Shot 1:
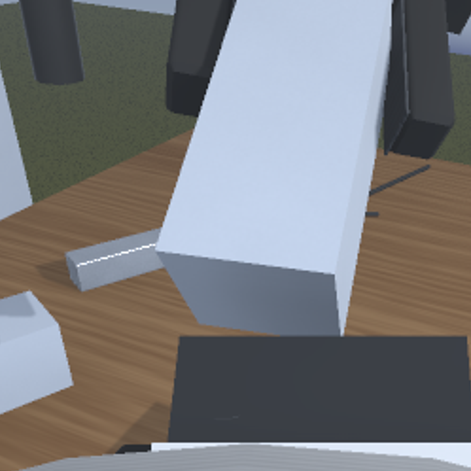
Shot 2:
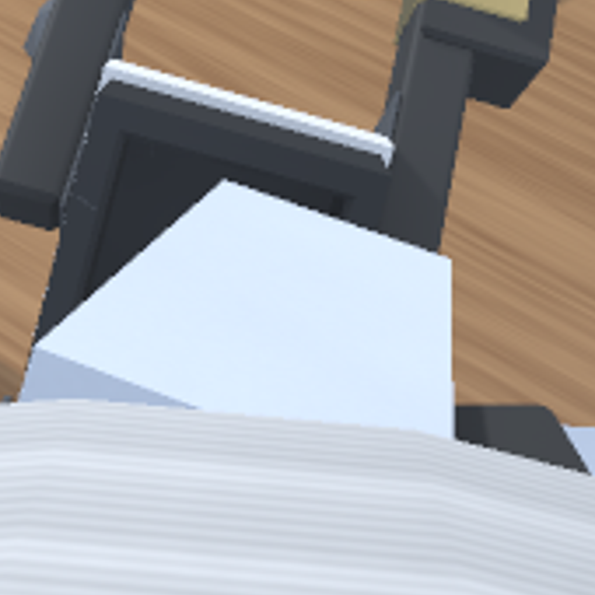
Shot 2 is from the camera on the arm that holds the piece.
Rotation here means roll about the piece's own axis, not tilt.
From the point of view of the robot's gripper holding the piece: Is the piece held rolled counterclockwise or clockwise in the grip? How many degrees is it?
clockwise, 18 degrees
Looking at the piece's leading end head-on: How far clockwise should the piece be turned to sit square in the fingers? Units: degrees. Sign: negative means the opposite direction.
18
